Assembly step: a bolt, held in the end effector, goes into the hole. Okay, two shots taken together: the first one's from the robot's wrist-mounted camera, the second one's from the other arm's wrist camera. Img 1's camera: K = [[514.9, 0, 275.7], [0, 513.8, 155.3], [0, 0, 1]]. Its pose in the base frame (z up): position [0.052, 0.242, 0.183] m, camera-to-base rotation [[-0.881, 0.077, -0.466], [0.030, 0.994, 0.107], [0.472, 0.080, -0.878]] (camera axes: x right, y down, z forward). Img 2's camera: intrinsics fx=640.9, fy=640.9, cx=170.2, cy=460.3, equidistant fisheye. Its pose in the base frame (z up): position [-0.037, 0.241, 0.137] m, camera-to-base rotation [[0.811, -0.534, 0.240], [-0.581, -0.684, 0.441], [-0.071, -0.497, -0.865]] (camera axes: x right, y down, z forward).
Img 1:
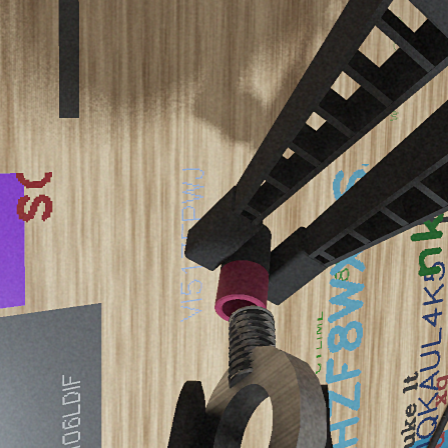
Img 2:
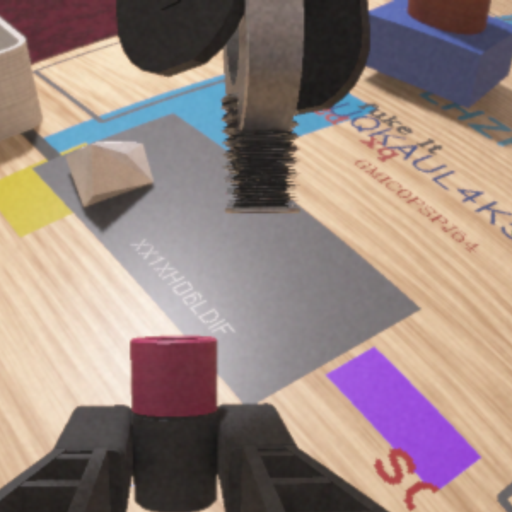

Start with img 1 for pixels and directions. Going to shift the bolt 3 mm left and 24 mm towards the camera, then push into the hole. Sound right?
No. That move goes the wrong way. Tilt the bolt's rear end 6 degrees left and 6 degrees away from the camera, pivoting on its tip. Shift the bolt 3 mm left and 24 mm away from the camera. Then push it straight in.
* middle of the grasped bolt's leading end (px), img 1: (251, 319)
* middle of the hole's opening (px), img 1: (240, 310)
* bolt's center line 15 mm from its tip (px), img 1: (253, 384)
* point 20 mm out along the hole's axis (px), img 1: (232, 383)
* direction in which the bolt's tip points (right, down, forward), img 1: [-0.06, -0.58, 0.82]
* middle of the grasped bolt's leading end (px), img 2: (262, 213)
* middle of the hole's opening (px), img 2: (173, 337)
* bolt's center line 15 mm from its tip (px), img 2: (259, 98)
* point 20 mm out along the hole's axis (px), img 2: (171, 214)
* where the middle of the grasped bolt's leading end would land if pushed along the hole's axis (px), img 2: (263, 348)
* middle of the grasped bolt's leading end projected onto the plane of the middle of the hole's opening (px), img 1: (257, 255)
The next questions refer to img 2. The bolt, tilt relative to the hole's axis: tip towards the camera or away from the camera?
away
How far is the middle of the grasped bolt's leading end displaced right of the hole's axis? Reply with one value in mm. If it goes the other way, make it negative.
13
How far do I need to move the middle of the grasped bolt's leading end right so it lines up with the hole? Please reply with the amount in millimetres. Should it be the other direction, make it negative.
-13
